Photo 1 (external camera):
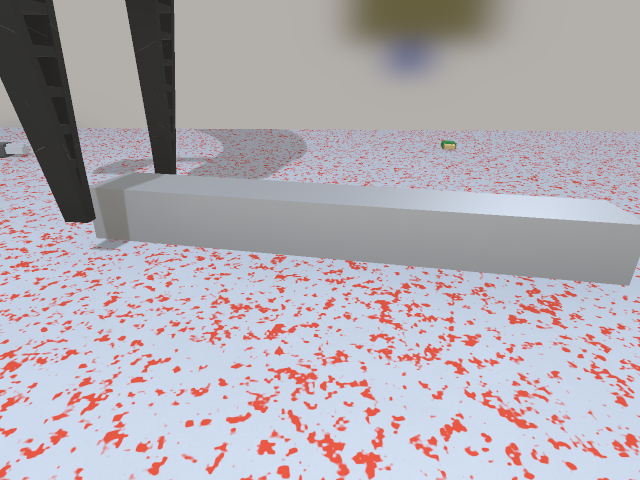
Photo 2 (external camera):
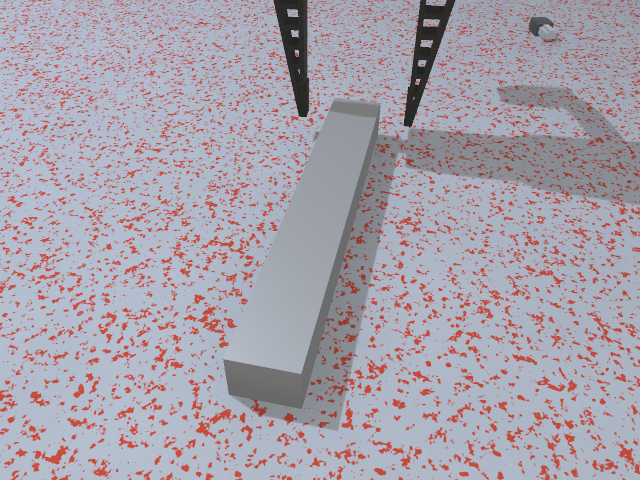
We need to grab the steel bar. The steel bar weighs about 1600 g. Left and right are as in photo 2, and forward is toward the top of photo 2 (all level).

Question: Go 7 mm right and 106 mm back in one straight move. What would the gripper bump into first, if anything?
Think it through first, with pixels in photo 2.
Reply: Path of the gripper's tip: (355, 118) to (376, 210)
Height above the table: 17 mm to 17 mm
After 61 mm, a finger hits the steel bar at (311, 153).
Answer: The steel bar
